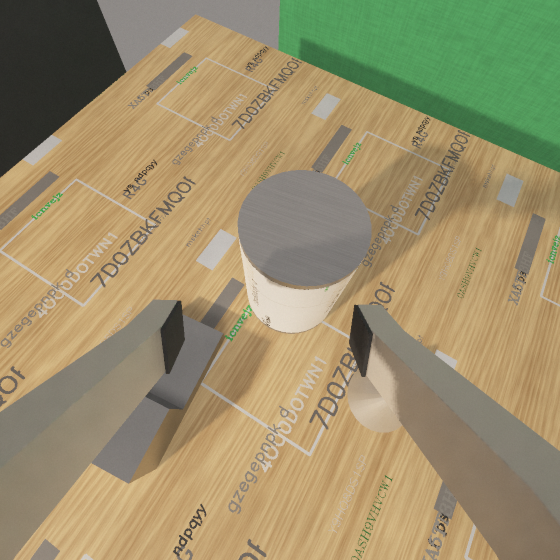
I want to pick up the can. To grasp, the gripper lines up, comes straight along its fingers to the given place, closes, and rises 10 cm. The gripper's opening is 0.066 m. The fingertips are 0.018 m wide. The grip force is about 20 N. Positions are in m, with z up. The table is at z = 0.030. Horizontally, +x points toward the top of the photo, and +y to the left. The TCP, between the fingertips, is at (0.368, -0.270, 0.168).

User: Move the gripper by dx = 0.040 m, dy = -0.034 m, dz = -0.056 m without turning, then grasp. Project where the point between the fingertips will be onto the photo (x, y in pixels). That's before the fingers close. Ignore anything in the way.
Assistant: (325, 282)

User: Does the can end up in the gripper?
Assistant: No.
